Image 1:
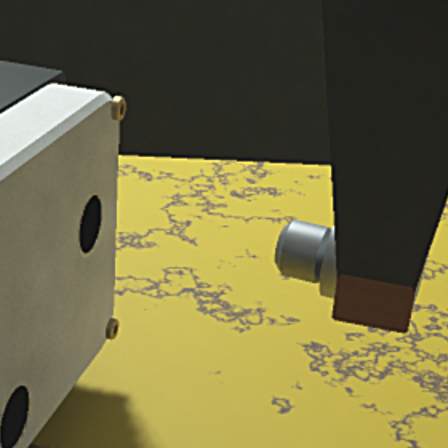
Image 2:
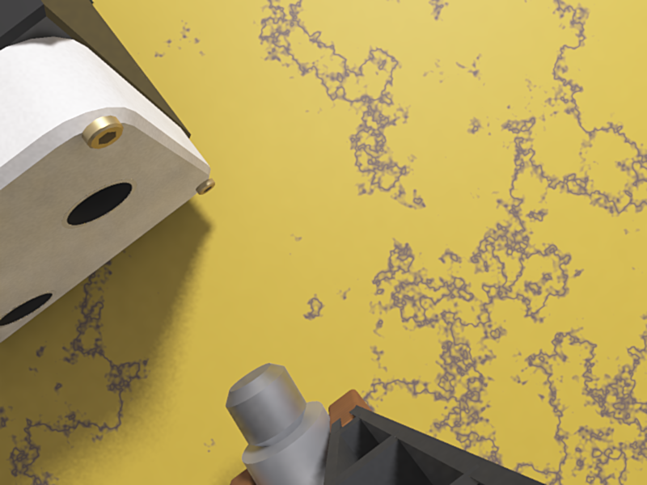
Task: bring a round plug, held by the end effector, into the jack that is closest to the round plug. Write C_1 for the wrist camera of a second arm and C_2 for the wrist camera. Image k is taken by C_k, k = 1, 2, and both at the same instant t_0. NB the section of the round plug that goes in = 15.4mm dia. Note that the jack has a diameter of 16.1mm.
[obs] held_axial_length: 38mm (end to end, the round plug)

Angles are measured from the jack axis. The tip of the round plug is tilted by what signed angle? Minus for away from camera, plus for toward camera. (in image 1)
-5°
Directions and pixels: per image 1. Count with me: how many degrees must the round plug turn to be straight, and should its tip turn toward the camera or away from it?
5 degrees, toward the camera.
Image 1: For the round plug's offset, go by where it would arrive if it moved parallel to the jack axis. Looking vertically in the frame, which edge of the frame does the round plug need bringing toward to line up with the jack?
The bottom edge
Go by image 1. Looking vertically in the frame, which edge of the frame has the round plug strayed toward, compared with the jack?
The top edge
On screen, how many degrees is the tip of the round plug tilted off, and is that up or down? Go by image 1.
3°, up
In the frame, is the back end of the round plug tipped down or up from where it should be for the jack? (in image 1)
down
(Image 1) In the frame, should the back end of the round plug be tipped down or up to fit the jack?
up
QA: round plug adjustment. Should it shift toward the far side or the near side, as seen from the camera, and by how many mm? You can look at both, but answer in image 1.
Near side, 2.6 mm
